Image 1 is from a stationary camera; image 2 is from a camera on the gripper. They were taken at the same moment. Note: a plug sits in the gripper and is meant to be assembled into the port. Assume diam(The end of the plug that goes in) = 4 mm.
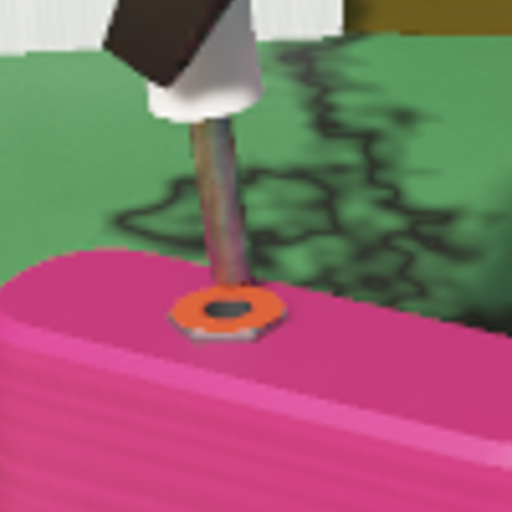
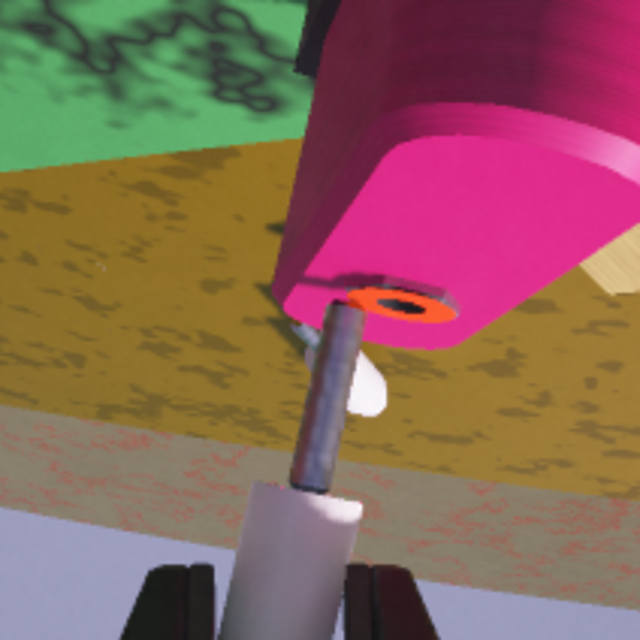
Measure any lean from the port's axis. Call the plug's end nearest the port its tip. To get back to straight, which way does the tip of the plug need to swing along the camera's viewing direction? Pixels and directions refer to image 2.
Away from the camera
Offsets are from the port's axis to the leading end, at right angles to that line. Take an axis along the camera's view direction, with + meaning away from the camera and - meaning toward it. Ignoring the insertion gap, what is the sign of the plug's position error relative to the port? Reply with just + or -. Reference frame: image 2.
+
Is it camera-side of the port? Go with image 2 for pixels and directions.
No.
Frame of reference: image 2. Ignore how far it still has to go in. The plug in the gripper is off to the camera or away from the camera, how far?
Away from the camera, 1.7 mm.
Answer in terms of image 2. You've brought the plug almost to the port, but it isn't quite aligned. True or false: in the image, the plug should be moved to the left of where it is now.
False
